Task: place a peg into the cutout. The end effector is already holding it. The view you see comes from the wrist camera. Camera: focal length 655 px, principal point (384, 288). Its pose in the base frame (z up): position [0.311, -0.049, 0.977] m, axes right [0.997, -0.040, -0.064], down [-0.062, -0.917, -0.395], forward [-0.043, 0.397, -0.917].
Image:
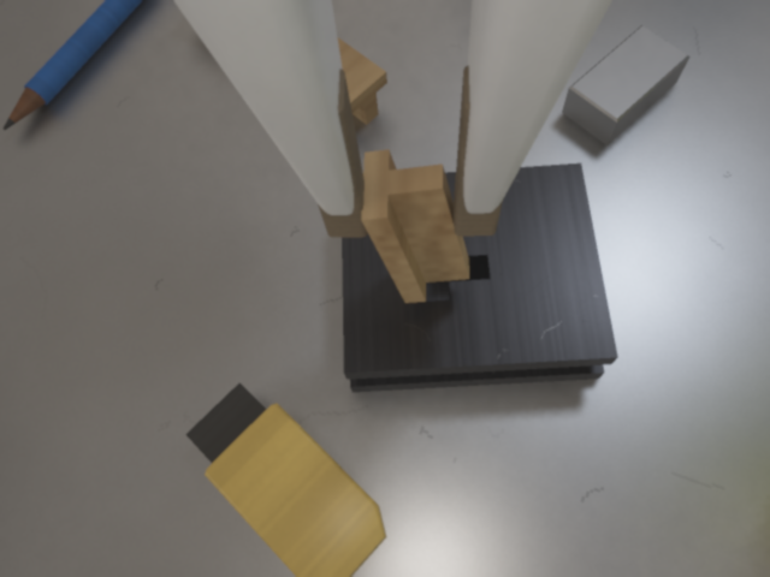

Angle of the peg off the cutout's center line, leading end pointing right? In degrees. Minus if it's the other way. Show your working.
Leading end at (437, 271)
30 mm back along its center line: (410, 200)
If it were straight, that would be at (438, 203)
The difference has a component of 28.7 px left
At about 5.4 px/mm, that's 28.7 / 5.4 = 5.3 mm
Its back end leans asin(5.3 / 30) = 10° that way, so its leading end points right
Final answer: 10
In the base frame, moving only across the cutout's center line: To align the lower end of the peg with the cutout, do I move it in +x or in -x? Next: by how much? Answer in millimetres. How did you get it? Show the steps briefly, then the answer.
Move right ≈ 4.4 mm, along [0.99, -0.12, 0.00]
Move away from the camera ≈ 4.5 mm, along [0.12, 0.99, 0.00]
x: 4.4 × 0.99 + 4.5 × 0.12 = 4.9 mm
Final answer: 4.9 mm +x
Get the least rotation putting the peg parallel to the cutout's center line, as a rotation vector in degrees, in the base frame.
[2, 10, 0]
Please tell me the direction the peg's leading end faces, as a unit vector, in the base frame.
[0.17, -0.04, -0.98]
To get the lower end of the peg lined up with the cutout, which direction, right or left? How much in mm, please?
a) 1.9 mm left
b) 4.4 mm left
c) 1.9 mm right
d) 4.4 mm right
d
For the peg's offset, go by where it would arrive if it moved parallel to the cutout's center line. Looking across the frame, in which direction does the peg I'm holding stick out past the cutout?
To the left.
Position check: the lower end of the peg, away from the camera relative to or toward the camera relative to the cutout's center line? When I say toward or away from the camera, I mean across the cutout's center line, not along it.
Toward
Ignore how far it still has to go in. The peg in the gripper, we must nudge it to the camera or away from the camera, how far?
Away from the camera, 4.5 mm.
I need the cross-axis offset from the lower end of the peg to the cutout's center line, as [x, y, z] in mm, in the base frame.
[4.9, 3.9, 0.0]
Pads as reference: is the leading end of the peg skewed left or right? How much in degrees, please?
10° right
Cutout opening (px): (456, 268)
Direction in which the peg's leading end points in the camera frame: [0.24, 0.41, 0.88]
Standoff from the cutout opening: 7.8 mm
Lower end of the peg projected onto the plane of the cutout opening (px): (436, 284)
